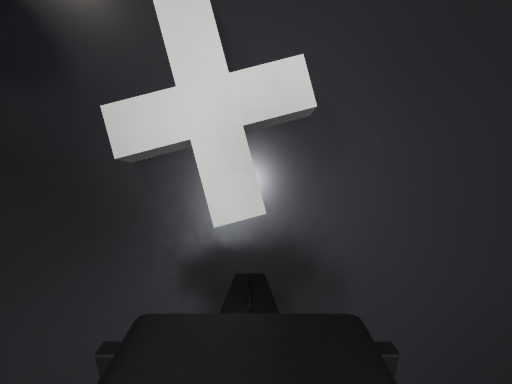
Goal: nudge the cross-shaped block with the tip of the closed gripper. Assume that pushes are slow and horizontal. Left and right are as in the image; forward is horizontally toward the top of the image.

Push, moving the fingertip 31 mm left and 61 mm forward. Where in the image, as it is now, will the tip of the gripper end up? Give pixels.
(192, 169)

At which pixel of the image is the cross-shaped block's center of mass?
(212, 111)

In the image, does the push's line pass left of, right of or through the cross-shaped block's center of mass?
Left of it

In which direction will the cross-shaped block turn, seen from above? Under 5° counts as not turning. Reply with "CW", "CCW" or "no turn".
CW
